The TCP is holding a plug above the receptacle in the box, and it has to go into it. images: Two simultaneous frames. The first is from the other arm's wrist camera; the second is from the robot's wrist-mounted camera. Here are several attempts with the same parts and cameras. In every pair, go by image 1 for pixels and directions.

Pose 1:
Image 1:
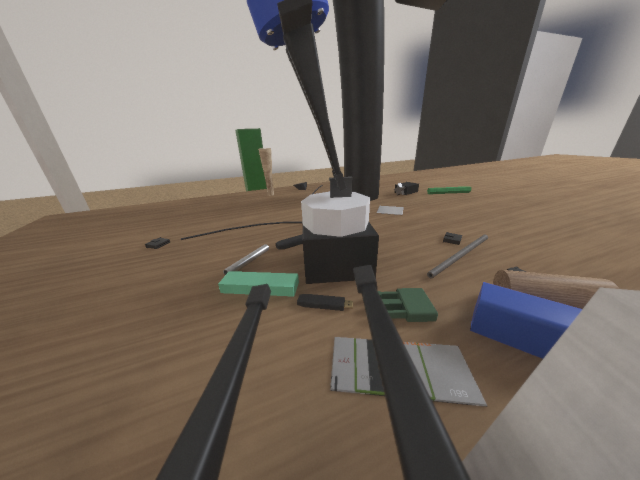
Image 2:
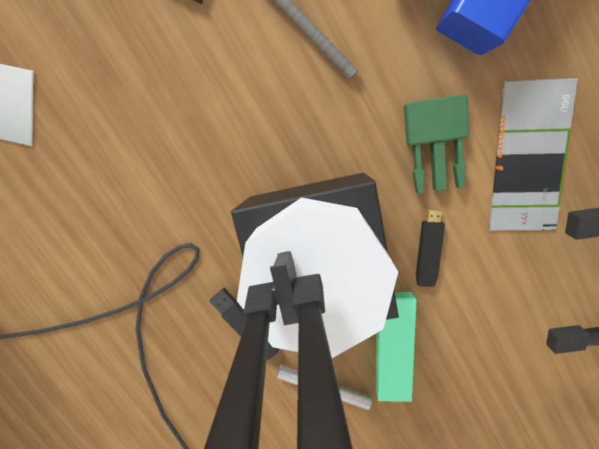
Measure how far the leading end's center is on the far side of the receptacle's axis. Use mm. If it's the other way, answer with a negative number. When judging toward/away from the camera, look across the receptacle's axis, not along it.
0
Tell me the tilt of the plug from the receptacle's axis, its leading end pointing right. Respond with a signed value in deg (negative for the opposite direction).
0.0
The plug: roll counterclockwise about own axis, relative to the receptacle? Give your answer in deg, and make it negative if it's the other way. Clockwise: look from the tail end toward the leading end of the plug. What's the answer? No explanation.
0.0
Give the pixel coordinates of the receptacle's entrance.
[340, 196]

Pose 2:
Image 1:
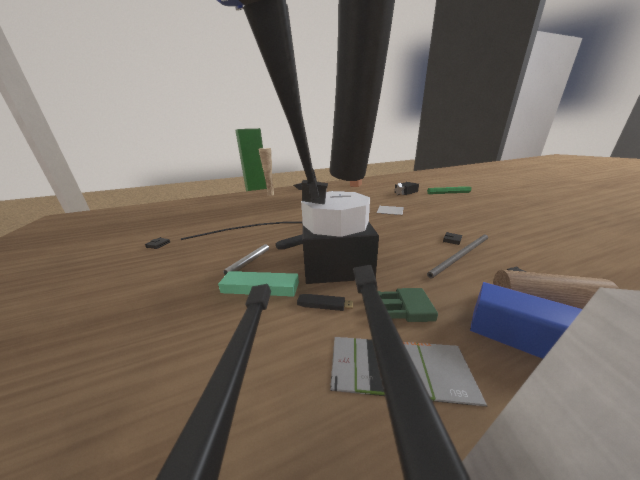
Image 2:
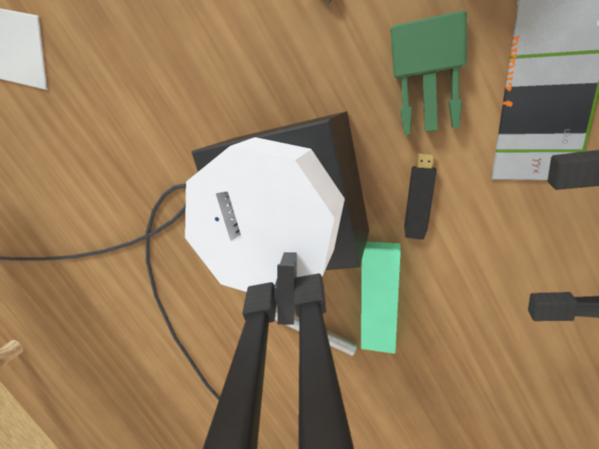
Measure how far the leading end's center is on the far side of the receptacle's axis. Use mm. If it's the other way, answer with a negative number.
-23
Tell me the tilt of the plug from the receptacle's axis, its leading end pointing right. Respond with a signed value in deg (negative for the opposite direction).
-6.6
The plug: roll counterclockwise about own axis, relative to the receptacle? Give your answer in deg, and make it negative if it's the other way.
-12.9
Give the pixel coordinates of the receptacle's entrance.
[340, 196]

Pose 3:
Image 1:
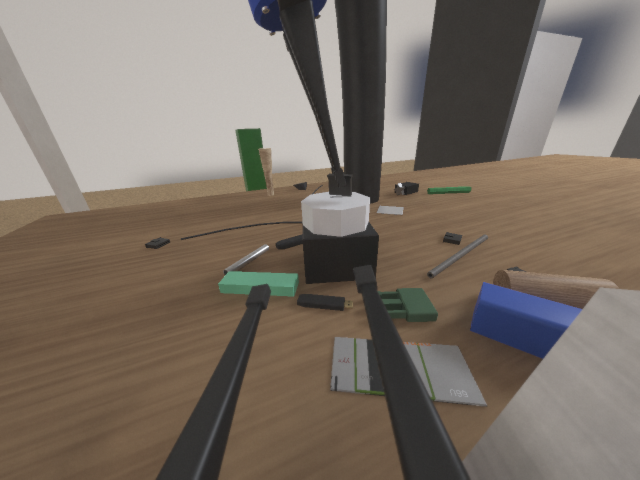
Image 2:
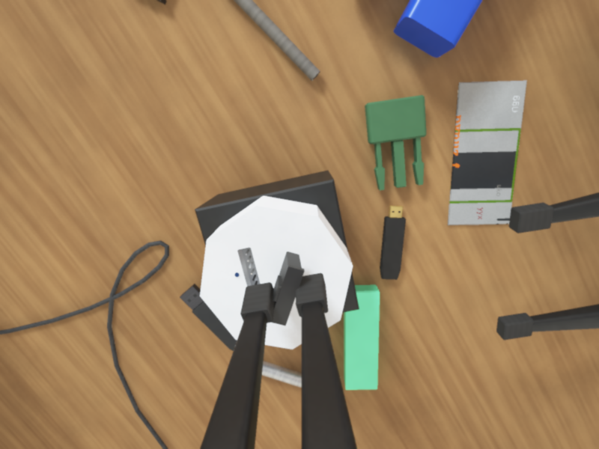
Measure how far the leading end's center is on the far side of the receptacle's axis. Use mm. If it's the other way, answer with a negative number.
-15
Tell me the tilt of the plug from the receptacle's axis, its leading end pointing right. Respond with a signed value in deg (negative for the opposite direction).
1.9
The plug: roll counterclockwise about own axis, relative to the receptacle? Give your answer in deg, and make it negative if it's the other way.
-30.0
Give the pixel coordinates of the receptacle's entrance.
[340, 196]

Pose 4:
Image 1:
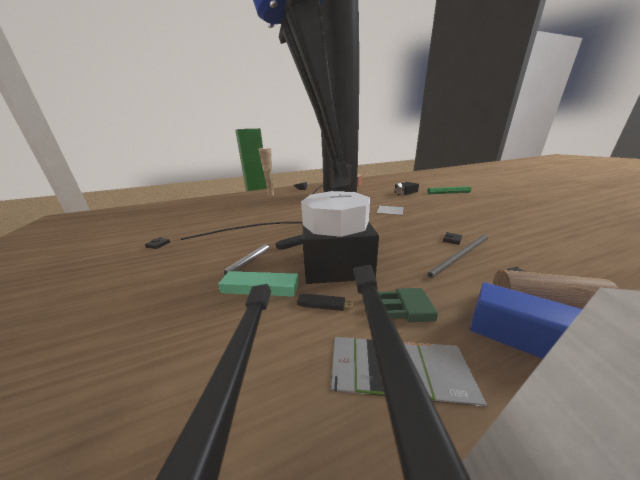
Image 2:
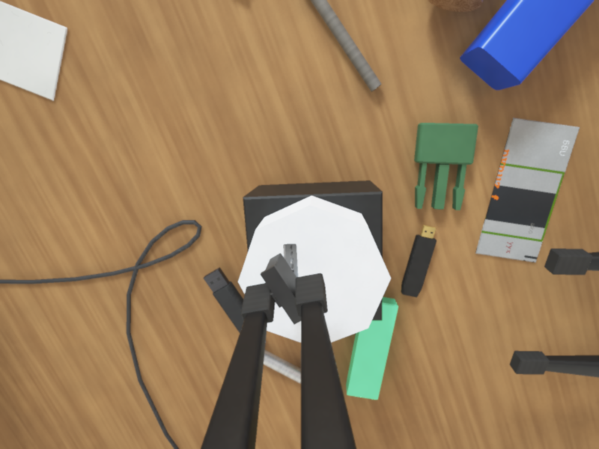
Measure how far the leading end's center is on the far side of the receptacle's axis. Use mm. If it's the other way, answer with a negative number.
0
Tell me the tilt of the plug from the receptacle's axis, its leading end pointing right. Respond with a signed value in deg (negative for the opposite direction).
-0.6
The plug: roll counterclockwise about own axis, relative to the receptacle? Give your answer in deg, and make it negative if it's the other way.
29.2
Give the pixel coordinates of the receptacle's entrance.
[340, 196]

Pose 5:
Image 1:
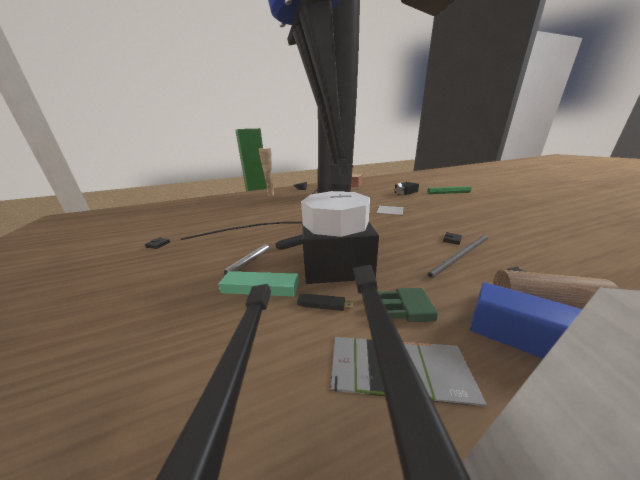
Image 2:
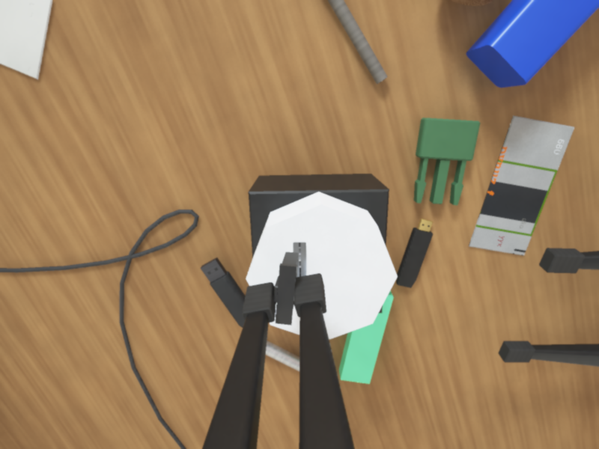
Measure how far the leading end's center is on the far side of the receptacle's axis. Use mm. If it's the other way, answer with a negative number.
4
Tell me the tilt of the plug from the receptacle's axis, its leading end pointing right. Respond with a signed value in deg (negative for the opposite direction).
-3.9
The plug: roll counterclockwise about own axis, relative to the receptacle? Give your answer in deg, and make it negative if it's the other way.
-5.8
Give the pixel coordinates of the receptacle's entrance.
[340, 196]

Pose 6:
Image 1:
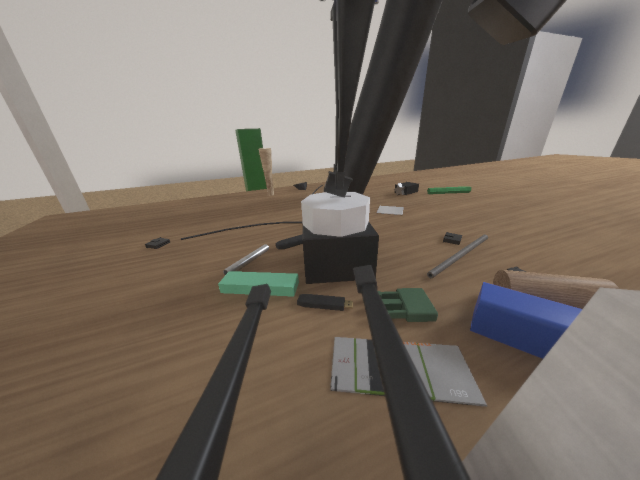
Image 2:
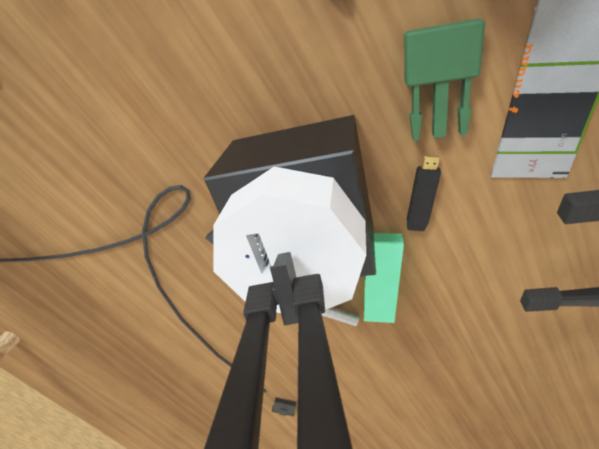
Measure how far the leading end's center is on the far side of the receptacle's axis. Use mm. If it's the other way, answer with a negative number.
-13
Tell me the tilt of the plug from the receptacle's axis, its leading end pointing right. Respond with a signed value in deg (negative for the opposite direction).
-20.7
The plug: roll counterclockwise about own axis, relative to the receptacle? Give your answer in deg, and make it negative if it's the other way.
0.0
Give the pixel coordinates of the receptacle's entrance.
[340, 196]
